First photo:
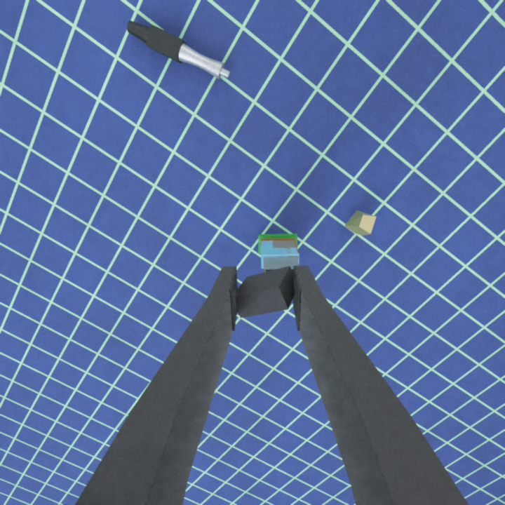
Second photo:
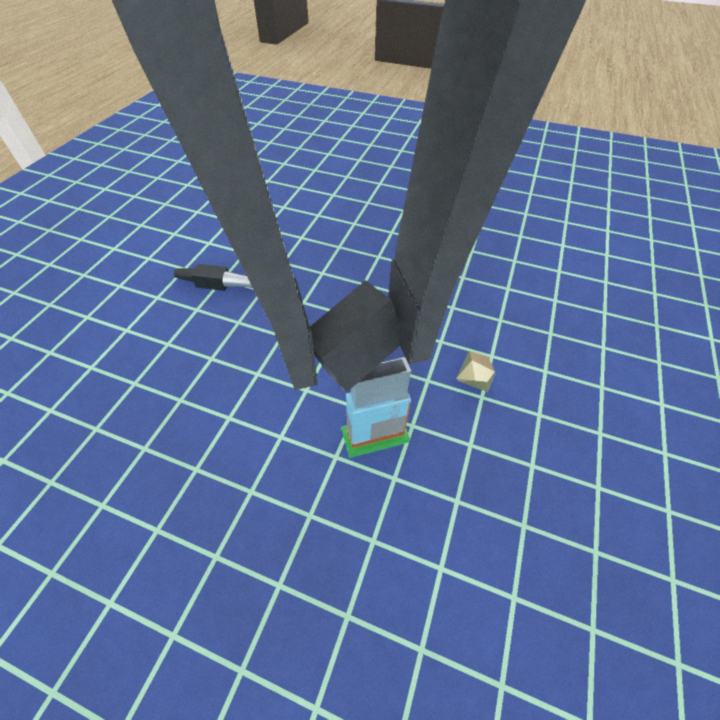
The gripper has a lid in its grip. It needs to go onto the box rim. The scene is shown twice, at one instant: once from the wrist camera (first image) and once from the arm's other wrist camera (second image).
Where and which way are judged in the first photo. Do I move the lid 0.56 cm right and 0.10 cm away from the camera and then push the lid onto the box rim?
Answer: No. Tilt the lid's tail end 18° right, pivoting on its leading end. Roll it 22° clockwise, as seen from its tail end. Then make that move, and guide it straight on.
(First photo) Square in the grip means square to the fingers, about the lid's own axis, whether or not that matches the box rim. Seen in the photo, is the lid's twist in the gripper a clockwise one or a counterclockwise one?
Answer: It's a counterclockwise twist.
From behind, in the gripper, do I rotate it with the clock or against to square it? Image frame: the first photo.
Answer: with
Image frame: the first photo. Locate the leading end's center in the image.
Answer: (271, 280)
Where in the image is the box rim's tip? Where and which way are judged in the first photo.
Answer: (281, 274)
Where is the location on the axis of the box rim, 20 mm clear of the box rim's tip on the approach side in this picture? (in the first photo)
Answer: (284, 291)
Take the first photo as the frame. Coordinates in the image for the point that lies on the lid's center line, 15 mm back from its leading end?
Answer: (263, 295)
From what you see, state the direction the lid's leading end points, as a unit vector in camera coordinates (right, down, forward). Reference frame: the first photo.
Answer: [0.34, -0.39, 0.85]
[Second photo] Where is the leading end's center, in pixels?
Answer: (365, 356)
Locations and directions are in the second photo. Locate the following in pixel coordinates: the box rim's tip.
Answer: (380, 370)
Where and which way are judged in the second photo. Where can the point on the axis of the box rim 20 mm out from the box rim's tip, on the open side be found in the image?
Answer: (384, 332)
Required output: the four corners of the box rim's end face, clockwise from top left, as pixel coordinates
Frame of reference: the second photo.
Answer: (350, 369), (405, 357), (411, 370), (355, 383)
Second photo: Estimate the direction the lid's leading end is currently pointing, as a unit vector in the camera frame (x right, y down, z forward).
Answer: [0.28, 0.49, 0.83]
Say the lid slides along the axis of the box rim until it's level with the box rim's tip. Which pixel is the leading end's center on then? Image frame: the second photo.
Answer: (364, 372)
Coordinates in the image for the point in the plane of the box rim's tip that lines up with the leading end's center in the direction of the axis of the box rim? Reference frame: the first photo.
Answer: (271, 273)
